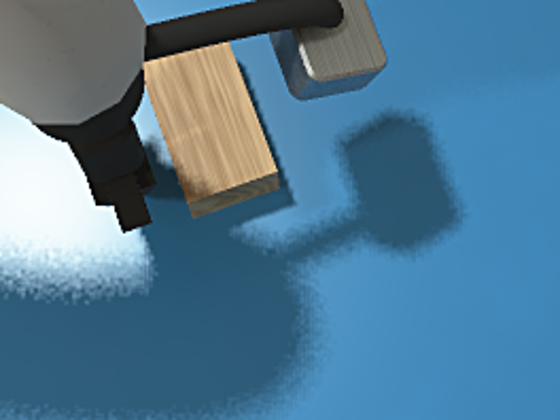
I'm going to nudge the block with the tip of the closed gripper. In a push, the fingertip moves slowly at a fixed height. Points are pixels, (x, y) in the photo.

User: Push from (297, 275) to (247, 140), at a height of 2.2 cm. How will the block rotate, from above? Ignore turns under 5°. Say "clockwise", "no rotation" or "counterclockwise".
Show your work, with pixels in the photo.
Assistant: In the photo, it goes mostly up.
The center of mass is at (208, 126). Projected to the push's height, it's at (207, 122).
The push's line passes right of the center of mass.
Pushing up, right of the center of mass, turns it counterclockwise.
Answer: counterclockwise
